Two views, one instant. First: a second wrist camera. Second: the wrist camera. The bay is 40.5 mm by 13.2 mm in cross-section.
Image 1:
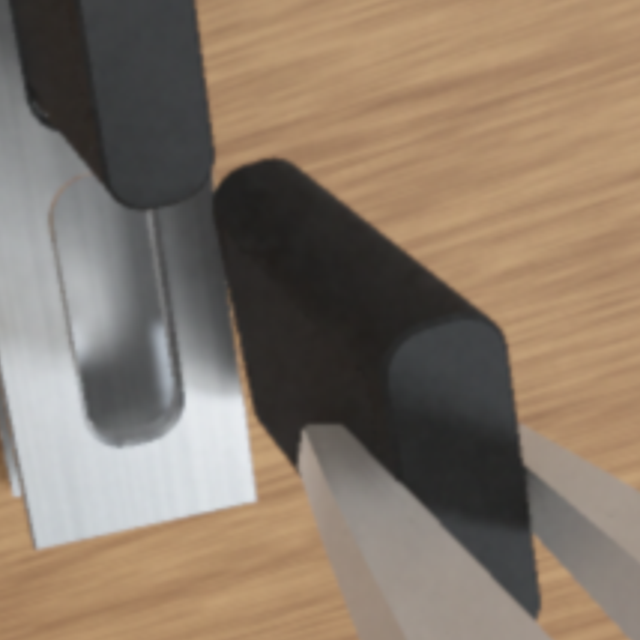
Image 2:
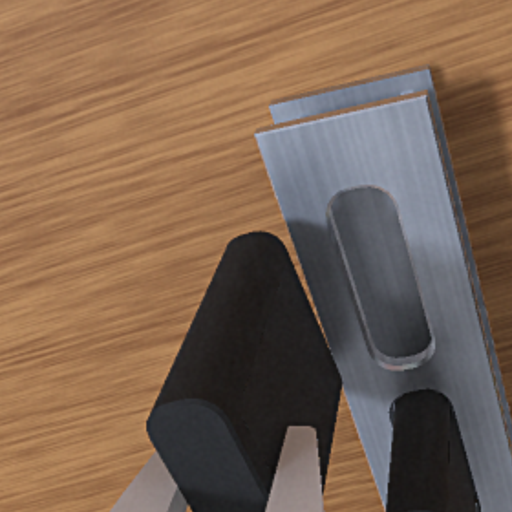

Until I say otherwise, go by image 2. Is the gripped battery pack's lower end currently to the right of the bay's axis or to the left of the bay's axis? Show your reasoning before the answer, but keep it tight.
Leading end at [286, 321], bay at [383, 283]
Gap along the axis ≈ 8.3 mm
Pushed straight in, it lands at [292, 302]
Its miss has a component of 84.8 px to the left
Scale that way ≈ 4.91 px/mm
Offset = 84.8 / 4.91 = 17.3 mm
=> left
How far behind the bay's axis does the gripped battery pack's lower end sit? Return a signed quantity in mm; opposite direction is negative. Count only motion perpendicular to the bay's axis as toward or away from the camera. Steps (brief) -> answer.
Image 2: leading end at [286, 321], bay at [383, 283]
Image 1: leading end at [277, 299], bay at [118, 312]
Let g be the gap along the axis, d the offset away from image 2's camera, and s the offset to the right in image 2
s ≈ -17.3 mm
In image 2 it looks 10.3 mm out along the axis: 0.44 g + 0.89 d + 0.09 s = 10.3
In image 1 it looks 10.0 mm out along the axis: 0.41 g - 0.59 d - 0.69 s = 10.0
Solving: g = 8.4 mm, d = 9.1 mm
=> 9.1
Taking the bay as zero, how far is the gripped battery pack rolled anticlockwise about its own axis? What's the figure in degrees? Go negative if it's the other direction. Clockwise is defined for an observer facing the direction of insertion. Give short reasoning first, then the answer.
Across its leading end, its midline runs from [260, 328] to [312, 314]
Matched to the bay, that would run from [260, 326] to [313, 315]
So it's rolled about 4° anticlockwise
=> 4
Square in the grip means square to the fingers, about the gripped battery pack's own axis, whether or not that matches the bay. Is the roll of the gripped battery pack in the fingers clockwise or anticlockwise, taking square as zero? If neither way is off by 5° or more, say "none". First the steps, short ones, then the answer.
Across its leading end, its midline runs from [260, 328] to [312, 314]
Square in the fingers, that would run from [258, 321] to [314, 321]
So it's rolled about 16° anticlockwise
=> anticlockwise
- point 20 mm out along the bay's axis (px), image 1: [154, 365]
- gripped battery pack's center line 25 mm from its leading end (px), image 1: [343, 368]
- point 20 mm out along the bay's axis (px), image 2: [376, 330]
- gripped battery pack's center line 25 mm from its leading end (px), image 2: [267, 387]
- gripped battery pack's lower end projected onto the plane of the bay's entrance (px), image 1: [258, 279]
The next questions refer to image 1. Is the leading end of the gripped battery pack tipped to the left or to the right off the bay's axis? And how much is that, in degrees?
0°
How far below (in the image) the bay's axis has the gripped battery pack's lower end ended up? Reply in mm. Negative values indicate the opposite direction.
-5.0
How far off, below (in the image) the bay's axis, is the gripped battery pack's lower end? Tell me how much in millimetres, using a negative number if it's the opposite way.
-5.0
